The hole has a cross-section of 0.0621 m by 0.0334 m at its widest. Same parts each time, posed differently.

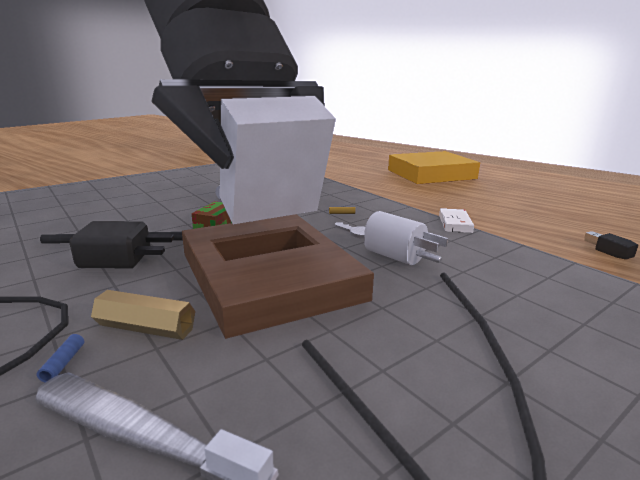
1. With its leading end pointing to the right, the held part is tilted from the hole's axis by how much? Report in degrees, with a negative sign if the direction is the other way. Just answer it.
-6
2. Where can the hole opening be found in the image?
(264, 241)
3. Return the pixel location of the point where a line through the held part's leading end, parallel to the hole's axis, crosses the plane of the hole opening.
(270, 241)
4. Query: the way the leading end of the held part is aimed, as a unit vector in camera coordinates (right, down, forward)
[-0.17, 0.74, 0.65]

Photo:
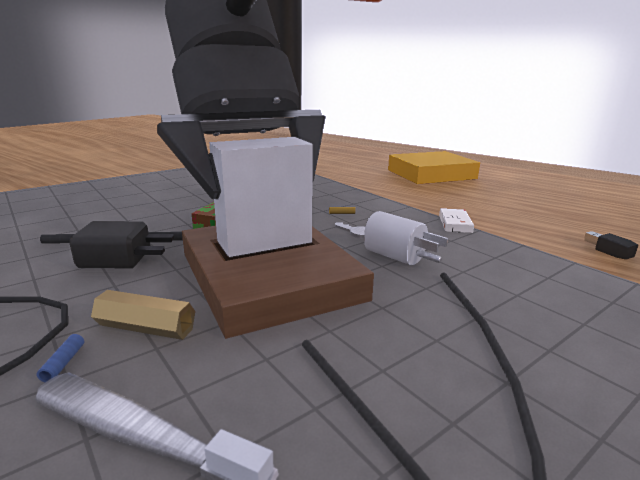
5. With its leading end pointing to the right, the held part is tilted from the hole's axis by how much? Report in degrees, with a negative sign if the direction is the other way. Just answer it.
0
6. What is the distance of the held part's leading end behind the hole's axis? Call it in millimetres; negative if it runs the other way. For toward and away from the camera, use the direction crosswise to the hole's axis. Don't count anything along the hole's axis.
0.0
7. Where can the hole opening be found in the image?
(264, 241)
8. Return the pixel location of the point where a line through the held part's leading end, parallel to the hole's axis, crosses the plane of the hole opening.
(264, 241)
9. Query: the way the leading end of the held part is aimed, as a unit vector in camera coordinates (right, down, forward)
[-0.02, 0.92, 0.39]

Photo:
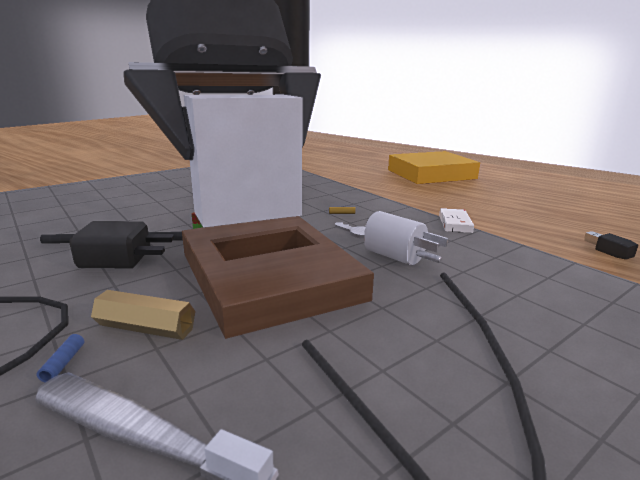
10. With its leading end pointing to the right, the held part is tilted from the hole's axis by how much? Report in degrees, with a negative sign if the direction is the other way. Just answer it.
0
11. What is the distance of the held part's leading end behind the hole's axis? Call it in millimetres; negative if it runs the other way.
-26.8
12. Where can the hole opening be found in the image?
(264, 241)
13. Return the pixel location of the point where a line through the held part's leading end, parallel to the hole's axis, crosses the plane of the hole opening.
(250, 259)
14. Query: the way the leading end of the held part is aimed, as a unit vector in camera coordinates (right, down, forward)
[-0.02, 0.93, 0.36]

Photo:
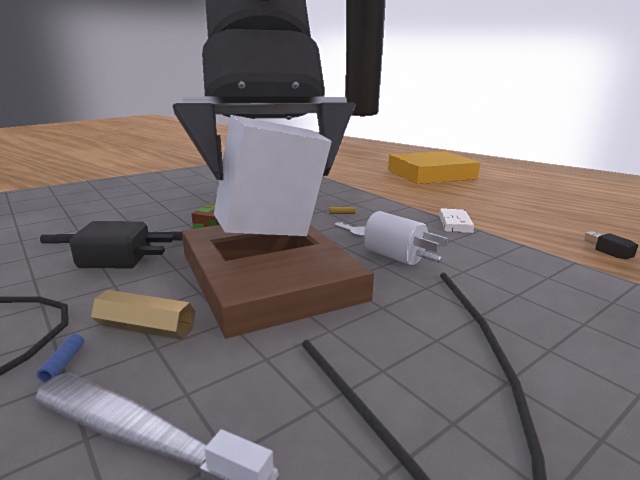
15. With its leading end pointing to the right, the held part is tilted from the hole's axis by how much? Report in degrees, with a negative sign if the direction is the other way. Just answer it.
-13
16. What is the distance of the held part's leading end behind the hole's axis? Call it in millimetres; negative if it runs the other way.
+3.4
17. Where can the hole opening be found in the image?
(264, 241)
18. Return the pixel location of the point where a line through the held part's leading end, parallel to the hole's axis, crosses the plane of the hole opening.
(261, 240)
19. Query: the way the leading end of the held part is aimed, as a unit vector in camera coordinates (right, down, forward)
[-0.25, 0.90, 0.37]

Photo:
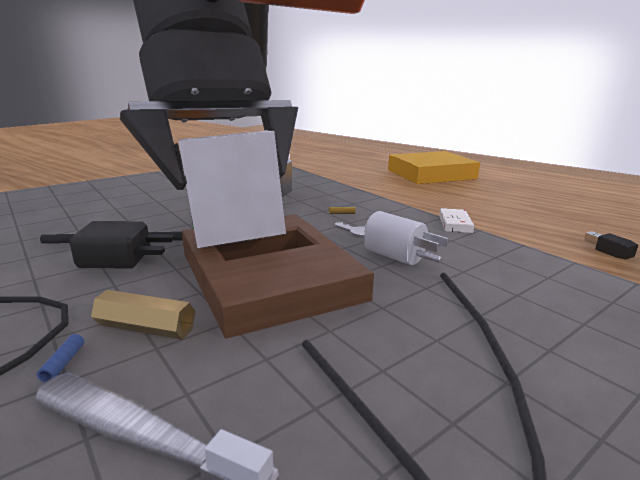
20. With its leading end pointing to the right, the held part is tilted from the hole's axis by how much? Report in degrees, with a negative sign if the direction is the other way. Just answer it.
+5
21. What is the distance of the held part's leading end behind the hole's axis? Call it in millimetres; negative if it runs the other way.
+3.8
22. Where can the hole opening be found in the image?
(264, 241)
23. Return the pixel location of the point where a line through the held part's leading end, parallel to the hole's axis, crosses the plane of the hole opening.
(240, 240)
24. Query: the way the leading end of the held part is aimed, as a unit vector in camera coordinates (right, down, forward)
[0.09, 0.96, 0.28]

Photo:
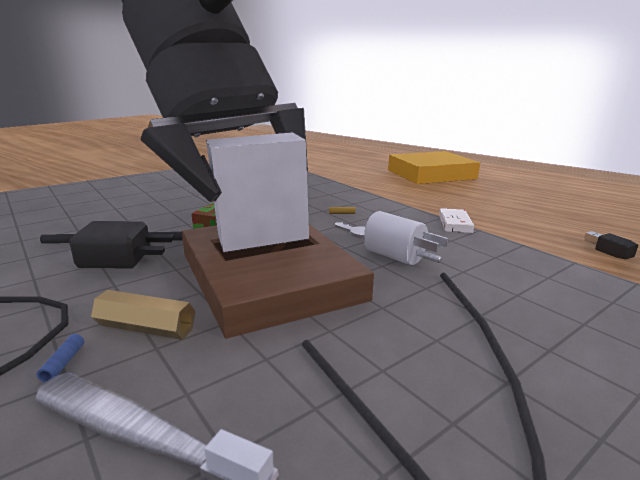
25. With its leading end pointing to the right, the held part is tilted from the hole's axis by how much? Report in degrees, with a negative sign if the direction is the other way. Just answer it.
+2
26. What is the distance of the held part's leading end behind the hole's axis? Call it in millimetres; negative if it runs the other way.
+4.5
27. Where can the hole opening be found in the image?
(264, 241)
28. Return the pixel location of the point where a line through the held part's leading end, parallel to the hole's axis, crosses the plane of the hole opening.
(263, 239)
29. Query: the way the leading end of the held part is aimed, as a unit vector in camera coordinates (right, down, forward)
[0.02, 0.91, 0.40]

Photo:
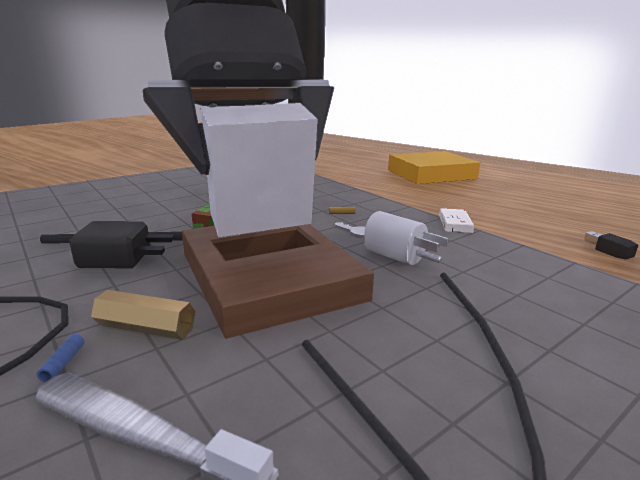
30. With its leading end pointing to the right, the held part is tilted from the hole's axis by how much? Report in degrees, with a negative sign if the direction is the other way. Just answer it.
-1
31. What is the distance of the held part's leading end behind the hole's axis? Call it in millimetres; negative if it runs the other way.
-15.2
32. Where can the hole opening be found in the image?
(264, 241)
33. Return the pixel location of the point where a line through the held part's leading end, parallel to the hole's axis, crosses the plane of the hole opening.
(262, 251)
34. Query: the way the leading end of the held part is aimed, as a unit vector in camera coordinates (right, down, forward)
[-0.06, 0.83, 0.56]

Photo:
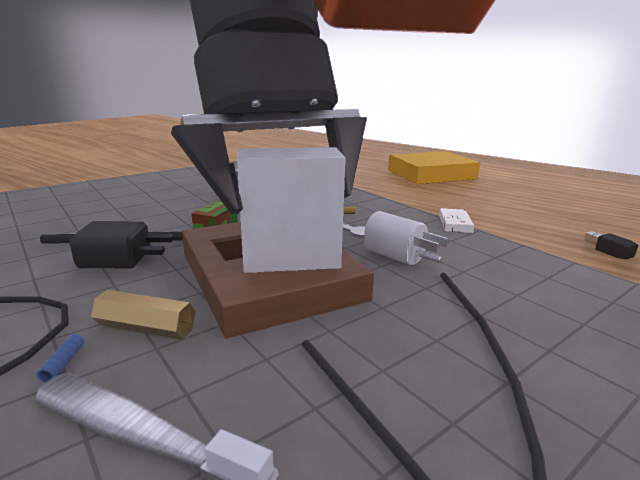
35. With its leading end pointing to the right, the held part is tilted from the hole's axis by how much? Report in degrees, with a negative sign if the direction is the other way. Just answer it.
0
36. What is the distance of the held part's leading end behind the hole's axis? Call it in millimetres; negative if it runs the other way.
-30.6
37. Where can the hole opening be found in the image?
(264, 241)
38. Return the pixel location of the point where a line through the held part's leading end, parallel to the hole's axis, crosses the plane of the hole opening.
(291, 260)
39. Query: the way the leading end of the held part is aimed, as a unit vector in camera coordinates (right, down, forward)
[-0.02, 0.92, 0.39]
